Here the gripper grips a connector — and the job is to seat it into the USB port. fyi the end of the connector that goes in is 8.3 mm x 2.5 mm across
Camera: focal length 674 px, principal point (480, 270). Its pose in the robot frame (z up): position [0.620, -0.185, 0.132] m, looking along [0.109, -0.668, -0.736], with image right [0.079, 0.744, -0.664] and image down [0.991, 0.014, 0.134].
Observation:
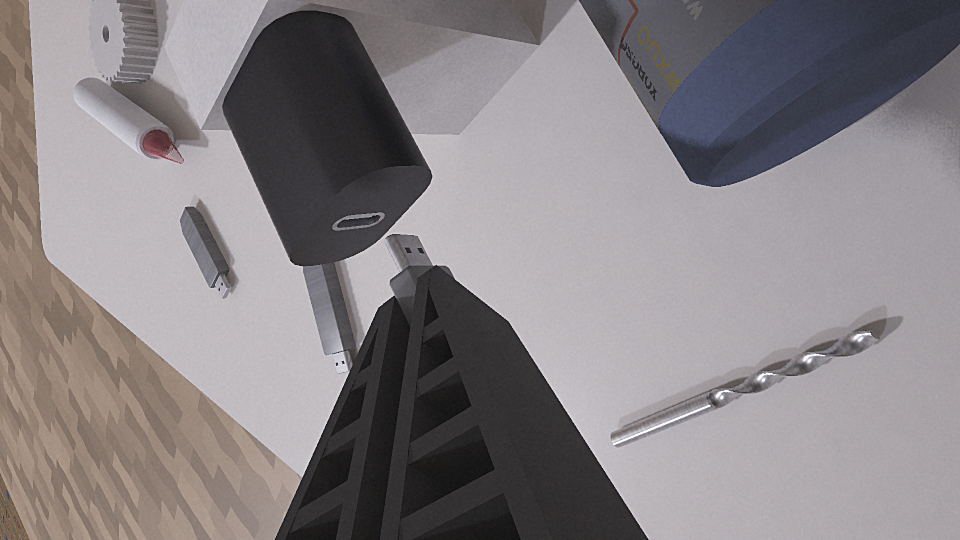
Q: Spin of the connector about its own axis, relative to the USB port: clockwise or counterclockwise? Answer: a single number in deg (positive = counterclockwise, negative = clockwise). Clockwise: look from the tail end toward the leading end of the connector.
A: -14
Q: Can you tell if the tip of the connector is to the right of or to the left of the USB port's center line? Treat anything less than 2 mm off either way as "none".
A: right
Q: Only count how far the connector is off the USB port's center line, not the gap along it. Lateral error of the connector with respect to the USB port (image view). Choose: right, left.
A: Right
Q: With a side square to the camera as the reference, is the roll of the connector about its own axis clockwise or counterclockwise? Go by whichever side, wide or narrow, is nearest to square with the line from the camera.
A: counterclockwise
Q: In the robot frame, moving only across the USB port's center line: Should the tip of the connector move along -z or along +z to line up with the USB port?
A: +z
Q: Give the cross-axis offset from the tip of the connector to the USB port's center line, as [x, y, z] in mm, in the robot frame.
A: [2.1, -3.4, 3.2]
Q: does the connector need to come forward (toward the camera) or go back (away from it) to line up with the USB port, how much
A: back, 0.7 mm
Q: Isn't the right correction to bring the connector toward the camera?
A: No
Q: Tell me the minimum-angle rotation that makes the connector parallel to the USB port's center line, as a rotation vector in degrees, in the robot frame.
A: [0, 0, 0]
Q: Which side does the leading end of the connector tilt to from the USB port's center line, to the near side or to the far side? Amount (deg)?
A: 0°
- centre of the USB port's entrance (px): (359, 221)
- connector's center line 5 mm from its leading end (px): (413, 262)
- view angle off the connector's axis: 70°
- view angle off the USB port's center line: 67°
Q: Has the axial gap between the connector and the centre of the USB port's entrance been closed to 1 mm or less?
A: no
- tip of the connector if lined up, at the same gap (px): (374, 252)
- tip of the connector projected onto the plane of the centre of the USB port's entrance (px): (385, 206)
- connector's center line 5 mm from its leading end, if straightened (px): (413, 262)
